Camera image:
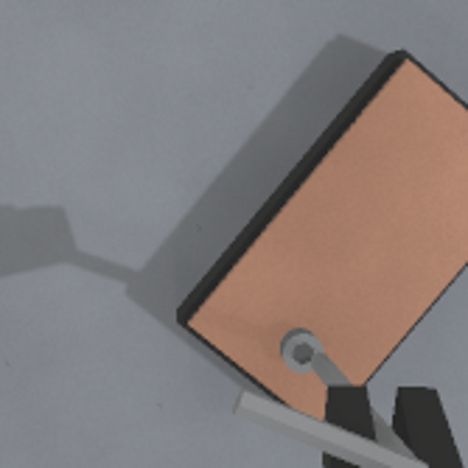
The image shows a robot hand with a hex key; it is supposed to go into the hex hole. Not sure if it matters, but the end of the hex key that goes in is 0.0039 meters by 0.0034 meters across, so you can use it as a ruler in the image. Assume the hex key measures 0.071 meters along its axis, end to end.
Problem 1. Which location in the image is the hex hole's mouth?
(303,353)
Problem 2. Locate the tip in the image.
(319,360)
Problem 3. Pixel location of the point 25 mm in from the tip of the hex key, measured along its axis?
(343,390)
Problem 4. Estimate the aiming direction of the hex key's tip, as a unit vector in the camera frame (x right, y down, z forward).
[-0.07, -0.13, 0.99]
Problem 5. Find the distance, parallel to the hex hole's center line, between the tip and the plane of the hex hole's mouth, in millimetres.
Unclear when looking along the axis: probably 0 to 8 mm. A look from the side would settle it.
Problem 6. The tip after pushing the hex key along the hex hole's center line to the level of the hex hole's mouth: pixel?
(315,355)
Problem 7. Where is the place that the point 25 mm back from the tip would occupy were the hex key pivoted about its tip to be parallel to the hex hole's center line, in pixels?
(340,393)
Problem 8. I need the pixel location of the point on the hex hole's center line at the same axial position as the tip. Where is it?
(306,358)
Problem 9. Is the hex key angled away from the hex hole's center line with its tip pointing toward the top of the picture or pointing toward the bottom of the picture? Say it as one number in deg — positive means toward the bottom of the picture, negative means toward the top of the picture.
+1
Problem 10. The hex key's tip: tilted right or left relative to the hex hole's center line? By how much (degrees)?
1° left
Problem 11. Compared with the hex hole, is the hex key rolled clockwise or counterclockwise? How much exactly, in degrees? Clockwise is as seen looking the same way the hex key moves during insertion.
Hard to tell from this view: somewhere between 2° counterclockwise and 36° counterclockwise. I'd look again from closer, or from another side.
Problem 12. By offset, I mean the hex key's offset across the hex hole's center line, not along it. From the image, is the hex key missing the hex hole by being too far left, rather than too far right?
No
